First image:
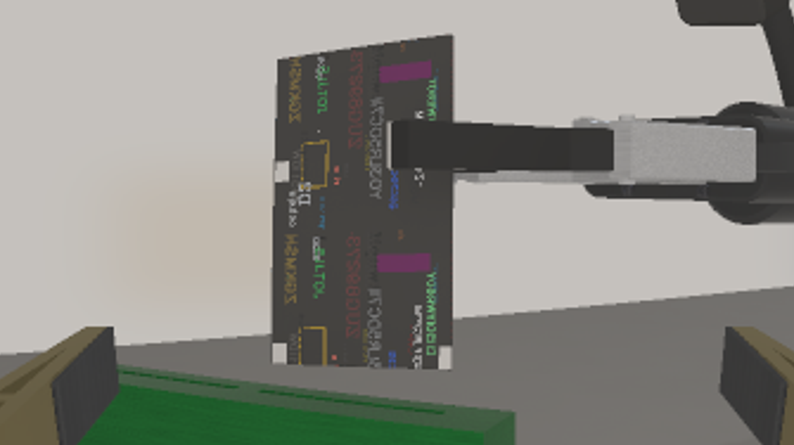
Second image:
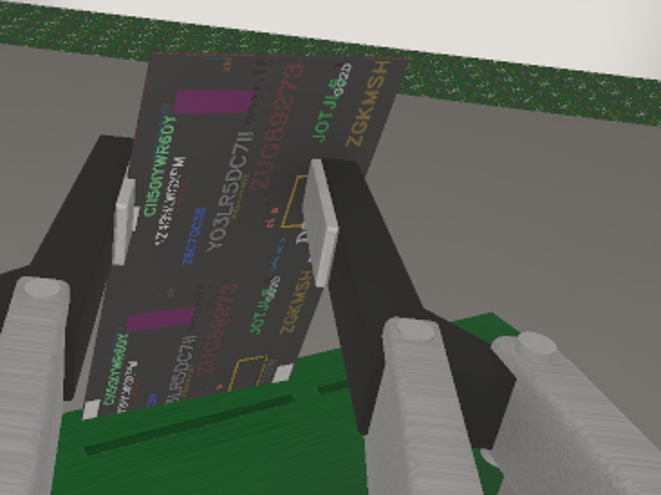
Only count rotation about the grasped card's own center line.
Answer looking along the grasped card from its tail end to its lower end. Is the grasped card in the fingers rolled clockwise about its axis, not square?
no
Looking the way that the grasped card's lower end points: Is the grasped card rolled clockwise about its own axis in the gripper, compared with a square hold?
no
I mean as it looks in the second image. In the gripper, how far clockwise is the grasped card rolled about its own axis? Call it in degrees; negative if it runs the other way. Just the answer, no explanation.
-28
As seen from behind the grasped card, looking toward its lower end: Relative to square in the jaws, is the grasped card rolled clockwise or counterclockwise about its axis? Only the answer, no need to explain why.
counterclockwise
